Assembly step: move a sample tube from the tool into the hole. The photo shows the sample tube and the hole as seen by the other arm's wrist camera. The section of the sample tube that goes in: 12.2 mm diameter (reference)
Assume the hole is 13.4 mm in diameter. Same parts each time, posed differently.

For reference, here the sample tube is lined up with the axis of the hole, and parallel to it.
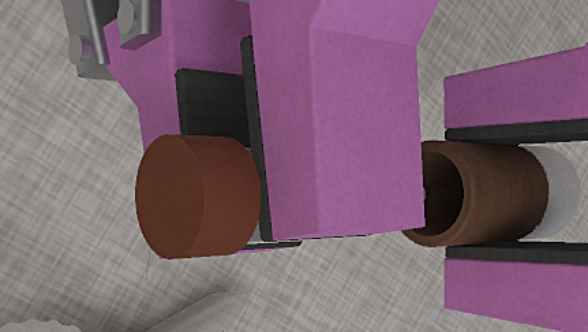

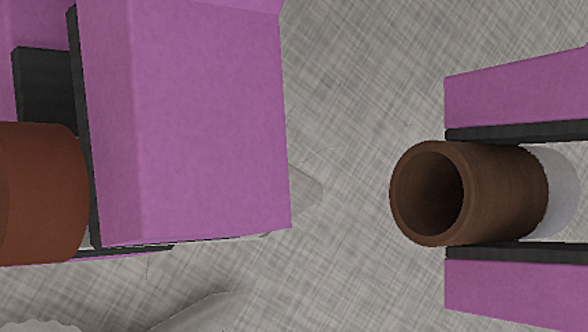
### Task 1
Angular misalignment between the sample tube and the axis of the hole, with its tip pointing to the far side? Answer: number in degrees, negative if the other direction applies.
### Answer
0
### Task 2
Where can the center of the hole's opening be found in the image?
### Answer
(428, 193)
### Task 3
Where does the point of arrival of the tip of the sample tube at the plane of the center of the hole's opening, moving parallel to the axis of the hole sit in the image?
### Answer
(427, 190)
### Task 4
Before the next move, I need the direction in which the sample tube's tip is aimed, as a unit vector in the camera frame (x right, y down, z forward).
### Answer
[0.76, -0.04, 0.65]
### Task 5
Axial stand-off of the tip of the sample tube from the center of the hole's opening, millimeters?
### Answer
25 mm

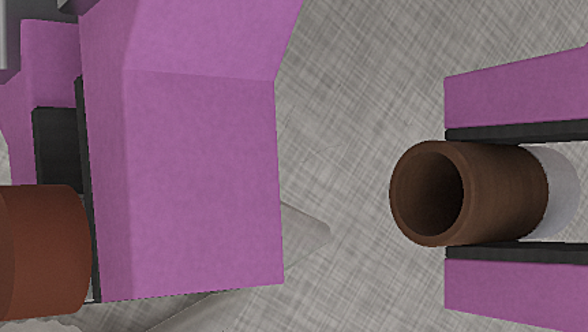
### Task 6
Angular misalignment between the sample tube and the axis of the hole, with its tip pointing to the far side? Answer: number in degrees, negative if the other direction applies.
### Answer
-5
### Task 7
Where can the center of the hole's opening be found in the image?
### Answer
(428, 193)
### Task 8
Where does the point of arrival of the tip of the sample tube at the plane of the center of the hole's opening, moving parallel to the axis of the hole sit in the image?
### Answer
(420, 228)
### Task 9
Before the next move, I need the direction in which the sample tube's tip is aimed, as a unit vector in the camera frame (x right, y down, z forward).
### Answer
[0.81, -0.05, 0.58]
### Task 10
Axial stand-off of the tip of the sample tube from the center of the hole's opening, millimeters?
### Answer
21 mm

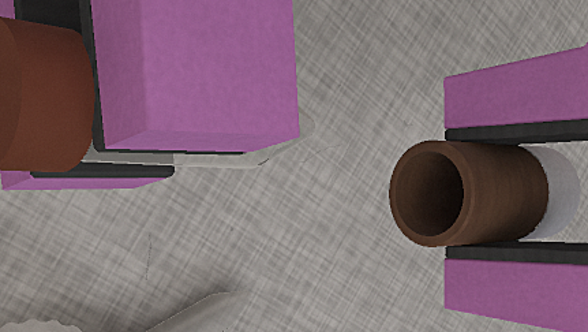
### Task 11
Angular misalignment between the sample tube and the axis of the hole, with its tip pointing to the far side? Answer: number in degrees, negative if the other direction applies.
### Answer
5
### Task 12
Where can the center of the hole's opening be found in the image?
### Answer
(428, 193)
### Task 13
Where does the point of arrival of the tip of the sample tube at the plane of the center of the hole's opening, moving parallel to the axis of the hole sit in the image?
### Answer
(421, 134)
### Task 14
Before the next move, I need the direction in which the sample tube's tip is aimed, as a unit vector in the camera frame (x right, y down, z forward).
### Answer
[0.70, -0.03, 0.71]
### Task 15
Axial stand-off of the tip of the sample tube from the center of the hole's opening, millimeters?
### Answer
25 mm

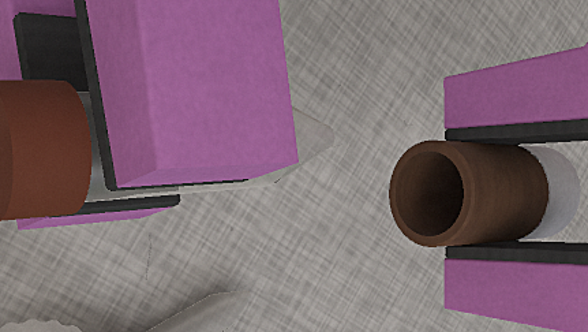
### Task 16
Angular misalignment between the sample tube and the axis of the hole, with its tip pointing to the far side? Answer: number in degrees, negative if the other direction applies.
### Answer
-4
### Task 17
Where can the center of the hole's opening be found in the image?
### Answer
(428, 193)
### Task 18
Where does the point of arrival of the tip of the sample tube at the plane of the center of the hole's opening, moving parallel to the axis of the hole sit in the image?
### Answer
(428, 142)
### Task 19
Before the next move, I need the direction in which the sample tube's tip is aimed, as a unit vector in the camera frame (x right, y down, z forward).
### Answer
[0.81, -0.10, 0.58]
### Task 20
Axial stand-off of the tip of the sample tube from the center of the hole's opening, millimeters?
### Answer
22 mm
